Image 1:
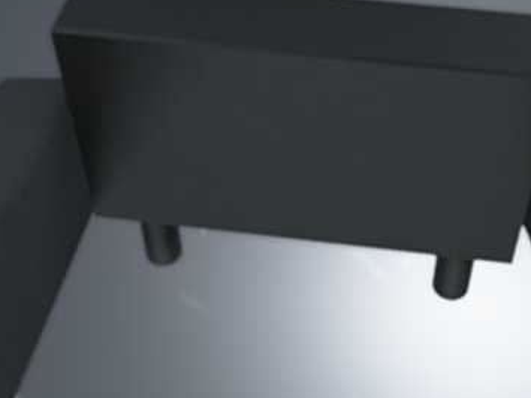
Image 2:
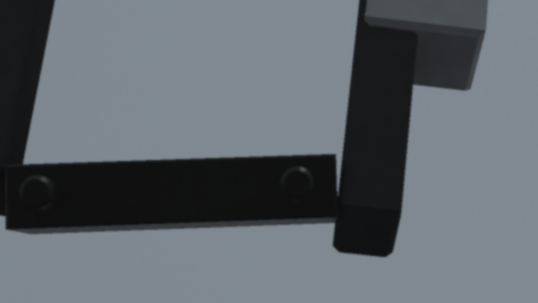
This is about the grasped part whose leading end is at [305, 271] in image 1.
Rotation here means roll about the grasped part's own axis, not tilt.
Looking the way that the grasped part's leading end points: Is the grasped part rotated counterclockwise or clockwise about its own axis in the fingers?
Clockwise
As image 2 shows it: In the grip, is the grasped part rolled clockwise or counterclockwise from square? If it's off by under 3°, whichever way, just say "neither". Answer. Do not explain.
Counterclockwise
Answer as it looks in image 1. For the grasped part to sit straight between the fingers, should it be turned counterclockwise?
Yes
